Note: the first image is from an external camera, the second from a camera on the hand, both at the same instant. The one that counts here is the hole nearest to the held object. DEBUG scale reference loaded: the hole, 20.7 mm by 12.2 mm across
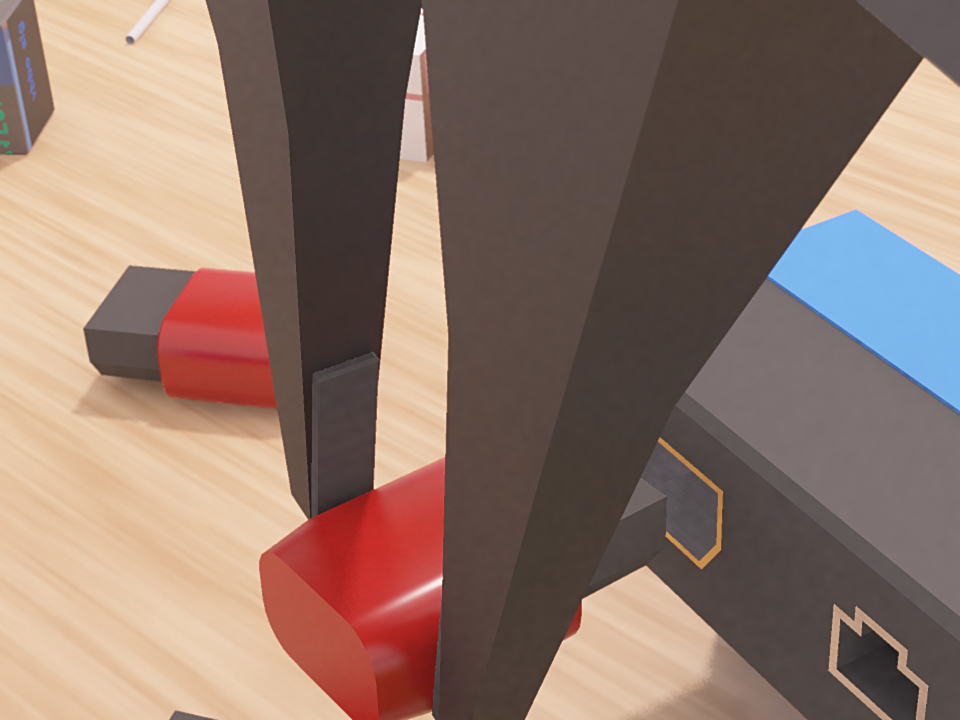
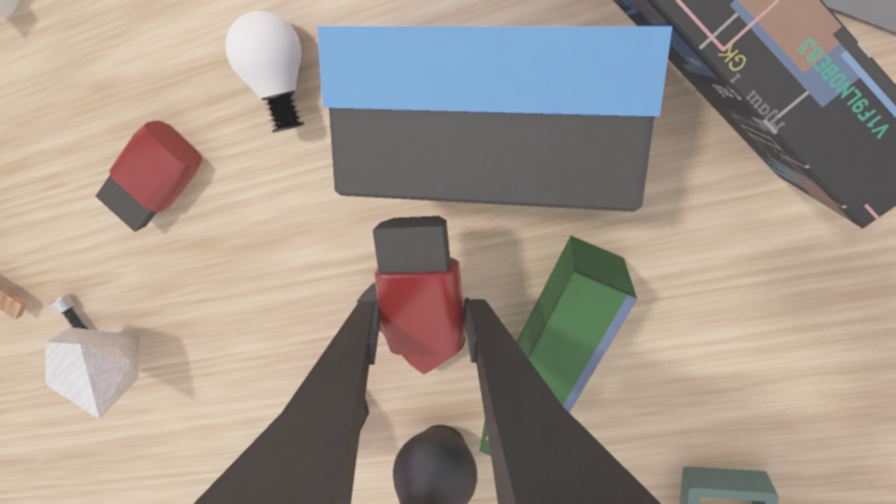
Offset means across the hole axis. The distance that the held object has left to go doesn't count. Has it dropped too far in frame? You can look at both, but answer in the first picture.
No
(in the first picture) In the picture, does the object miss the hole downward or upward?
It misses upward in the picture.
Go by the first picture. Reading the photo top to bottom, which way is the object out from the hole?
Toward the top
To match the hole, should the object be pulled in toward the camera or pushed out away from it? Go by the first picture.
Pushed out
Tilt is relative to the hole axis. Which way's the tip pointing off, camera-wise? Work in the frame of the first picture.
Away from the camera.
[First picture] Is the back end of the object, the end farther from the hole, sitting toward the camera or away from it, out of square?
Toward the camera
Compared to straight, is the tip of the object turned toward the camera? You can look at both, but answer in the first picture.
No
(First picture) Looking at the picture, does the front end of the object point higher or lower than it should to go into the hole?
higher
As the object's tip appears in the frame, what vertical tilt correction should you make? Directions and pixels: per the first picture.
Tip tilted down
